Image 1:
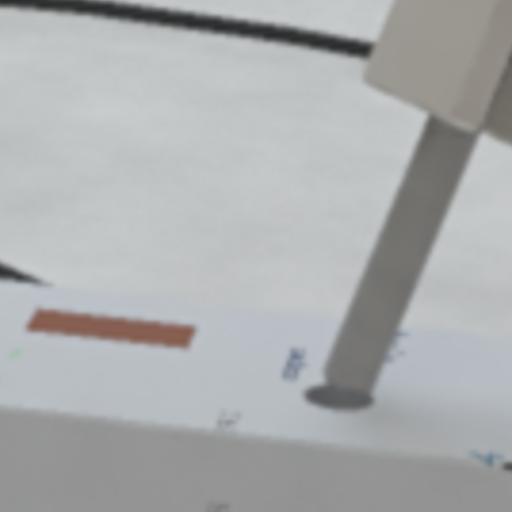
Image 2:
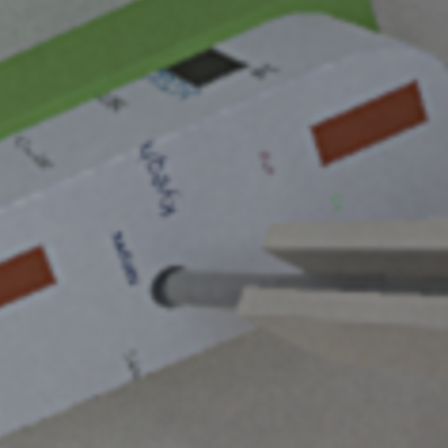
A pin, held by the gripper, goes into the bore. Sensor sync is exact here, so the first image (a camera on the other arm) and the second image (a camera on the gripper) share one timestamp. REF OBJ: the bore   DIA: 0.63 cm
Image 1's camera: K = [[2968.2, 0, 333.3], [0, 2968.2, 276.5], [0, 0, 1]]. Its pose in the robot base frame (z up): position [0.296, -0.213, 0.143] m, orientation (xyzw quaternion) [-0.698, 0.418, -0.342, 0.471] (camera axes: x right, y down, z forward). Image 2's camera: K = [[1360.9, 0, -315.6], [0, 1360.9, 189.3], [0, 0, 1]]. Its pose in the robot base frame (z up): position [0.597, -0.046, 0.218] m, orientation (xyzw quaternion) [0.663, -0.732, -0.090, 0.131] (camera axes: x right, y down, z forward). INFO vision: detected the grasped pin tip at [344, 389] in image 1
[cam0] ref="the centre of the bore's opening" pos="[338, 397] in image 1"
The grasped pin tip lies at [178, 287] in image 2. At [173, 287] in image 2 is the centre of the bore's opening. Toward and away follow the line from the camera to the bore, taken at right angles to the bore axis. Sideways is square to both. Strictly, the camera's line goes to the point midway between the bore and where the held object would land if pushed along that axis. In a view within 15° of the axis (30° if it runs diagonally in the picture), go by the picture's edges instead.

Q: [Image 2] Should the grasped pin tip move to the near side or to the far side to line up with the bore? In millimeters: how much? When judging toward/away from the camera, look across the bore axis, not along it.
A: 0 mm
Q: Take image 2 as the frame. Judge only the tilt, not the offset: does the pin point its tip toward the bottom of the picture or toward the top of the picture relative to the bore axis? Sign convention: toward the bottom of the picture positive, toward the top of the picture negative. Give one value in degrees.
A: 21.0
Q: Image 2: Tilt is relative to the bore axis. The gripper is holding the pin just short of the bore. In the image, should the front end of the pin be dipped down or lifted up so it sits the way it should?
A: up
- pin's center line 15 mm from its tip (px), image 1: [410, 231]
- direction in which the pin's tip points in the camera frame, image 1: [-0.38, 0.92, 0.09]
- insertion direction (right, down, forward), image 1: [-0.08, 0.94, 0.32]
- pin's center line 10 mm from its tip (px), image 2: [223, 290]
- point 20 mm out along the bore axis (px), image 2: [240, 348]
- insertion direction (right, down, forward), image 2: [-0.07, -0.31, 0.95]
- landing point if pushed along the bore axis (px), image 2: [175, 285]
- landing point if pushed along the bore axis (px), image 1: [343, 397]
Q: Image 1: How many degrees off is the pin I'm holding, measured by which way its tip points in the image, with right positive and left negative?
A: -17.3°
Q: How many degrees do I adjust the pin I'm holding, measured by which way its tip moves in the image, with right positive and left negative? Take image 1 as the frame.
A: 17.3°
